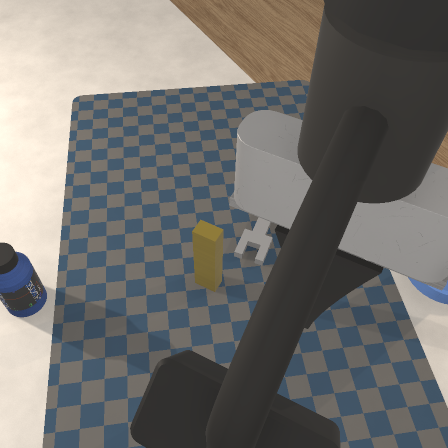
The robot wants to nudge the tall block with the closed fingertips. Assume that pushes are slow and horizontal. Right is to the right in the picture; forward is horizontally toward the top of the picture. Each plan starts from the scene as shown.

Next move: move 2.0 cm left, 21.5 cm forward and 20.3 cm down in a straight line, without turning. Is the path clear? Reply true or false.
false

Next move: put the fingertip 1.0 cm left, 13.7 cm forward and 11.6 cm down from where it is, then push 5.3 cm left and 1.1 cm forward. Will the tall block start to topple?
Yes
